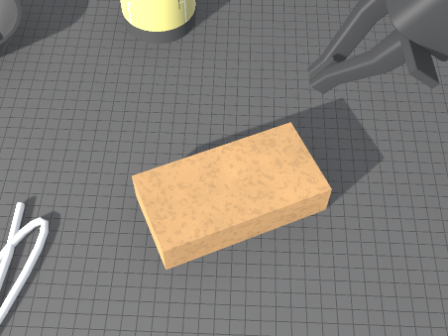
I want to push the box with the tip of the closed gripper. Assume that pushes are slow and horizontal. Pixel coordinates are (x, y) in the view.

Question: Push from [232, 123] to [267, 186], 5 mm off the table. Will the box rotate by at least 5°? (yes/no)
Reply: yes
